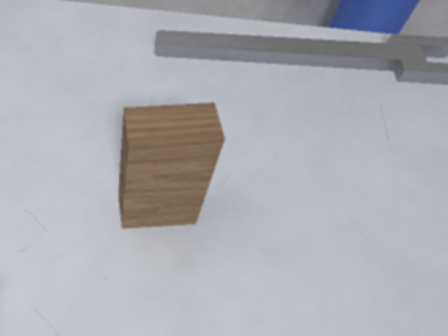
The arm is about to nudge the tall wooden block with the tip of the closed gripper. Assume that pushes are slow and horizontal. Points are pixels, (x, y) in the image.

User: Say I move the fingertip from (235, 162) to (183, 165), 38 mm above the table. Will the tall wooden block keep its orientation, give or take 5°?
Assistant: No
